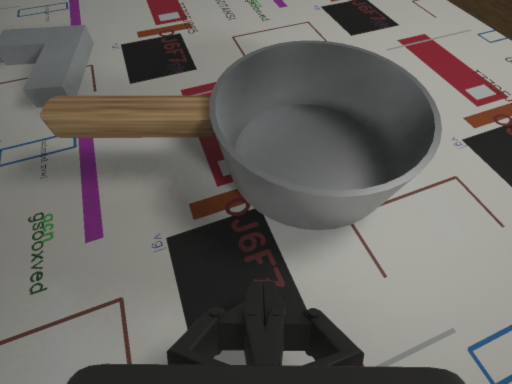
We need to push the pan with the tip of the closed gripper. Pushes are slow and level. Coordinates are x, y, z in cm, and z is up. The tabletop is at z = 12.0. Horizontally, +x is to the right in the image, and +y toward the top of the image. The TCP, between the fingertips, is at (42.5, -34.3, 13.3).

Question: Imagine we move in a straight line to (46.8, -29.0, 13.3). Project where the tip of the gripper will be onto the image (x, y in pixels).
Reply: (332, 202)

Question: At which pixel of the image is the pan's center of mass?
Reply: (303, 140)

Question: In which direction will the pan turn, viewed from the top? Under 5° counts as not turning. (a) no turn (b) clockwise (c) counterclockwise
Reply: c
